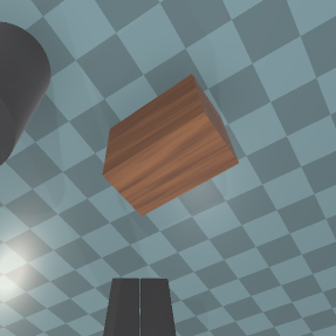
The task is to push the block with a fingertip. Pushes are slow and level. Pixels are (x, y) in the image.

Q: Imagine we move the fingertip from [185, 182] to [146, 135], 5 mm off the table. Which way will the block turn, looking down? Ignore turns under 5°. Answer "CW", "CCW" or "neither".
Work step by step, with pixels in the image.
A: In the image, it goes mostly up.
The center of mass is at [167, 144]. Projected to the push's height, it's at [165, 126].
The push's line passes left of the center of mass.
Pushing up, left of the center of mass, turns it clockwise.
Answer: CW
